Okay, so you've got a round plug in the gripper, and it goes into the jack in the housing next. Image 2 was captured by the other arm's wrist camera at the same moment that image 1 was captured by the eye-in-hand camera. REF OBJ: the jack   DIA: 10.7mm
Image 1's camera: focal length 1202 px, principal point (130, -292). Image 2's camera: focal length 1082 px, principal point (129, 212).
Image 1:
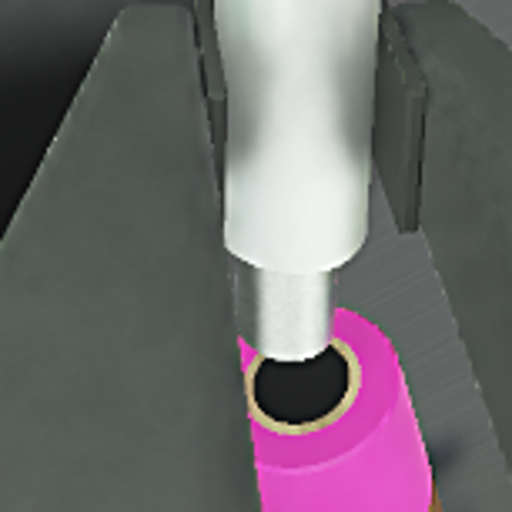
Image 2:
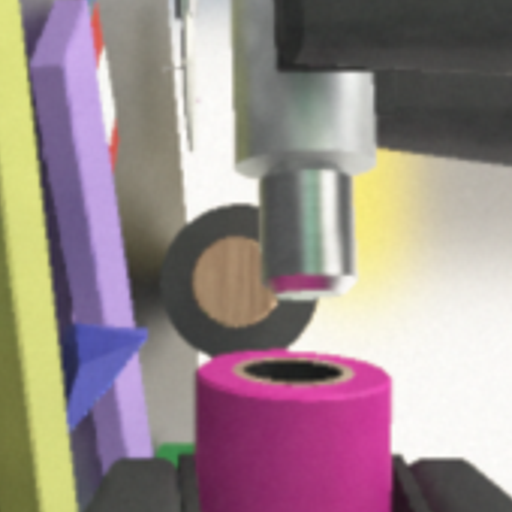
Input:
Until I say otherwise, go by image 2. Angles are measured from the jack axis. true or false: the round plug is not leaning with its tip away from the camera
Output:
true
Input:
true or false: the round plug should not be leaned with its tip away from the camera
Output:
false
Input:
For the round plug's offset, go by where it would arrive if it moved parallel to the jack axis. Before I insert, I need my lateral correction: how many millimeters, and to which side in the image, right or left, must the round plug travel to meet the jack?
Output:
1.7 mm, left
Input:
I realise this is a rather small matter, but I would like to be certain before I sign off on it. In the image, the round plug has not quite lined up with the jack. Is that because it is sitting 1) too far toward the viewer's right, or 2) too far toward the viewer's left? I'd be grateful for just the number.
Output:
1
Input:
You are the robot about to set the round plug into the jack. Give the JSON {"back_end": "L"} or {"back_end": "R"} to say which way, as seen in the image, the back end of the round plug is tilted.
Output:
{"back_end": "L"}
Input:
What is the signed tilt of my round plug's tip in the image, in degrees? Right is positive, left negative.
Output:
3°
